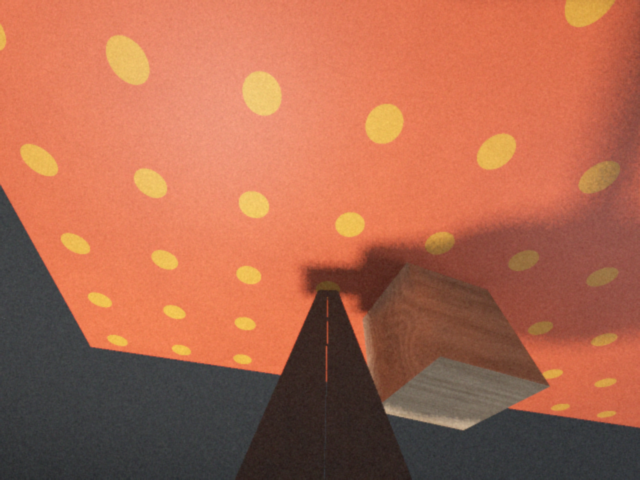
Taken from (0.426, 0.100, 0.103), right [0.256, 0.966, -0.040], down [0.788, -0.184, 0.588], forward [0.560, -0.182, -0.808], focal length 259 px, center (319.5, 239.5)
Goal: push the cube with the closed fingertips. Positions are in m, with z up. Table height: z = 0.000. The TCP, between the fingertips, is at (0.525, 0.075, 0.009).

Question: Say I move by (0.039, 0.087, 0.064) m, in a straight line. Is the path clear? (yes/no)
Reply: no

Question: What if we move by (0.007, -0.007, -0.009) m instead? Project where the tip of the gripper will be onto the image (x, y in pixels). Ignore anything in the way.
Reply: (319, 289)

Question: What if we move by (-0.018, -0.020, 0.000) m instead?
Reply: (279, 273)

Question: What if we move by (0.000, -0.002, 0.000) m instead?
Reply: (324, 292)

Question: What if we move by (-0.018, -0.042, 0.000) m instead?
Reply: (241, 280)
